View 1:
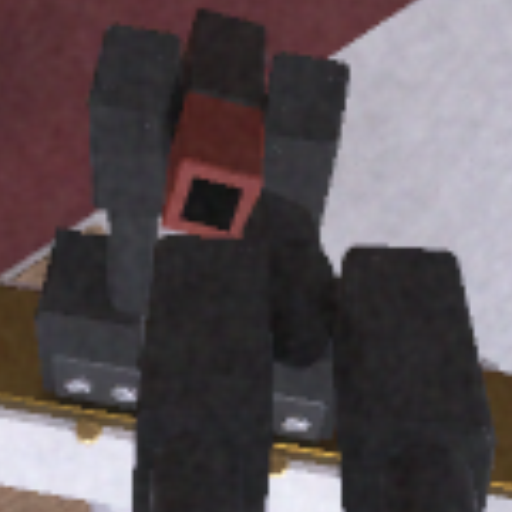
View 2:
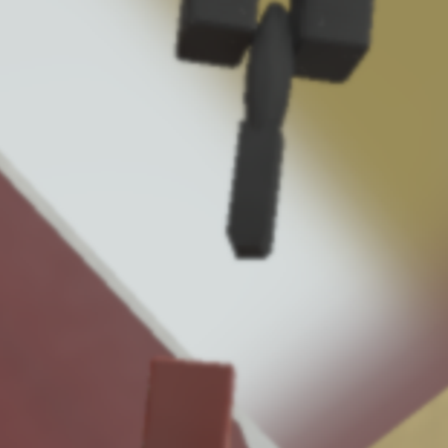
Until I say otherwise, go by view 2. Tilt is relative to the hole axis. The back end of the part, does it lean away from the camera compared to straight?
Yes

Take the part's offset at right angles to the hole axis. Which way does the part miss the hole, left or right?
right

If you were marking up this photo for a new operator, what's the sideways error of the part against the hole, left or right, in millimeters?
Right, 5 mm

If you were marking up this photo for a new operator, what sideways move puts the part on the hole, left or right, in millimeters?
Left, 5 mm

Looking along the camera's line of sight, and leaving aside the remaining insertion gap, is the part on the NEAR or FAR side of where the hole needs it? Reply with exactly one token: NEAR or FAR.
FAR
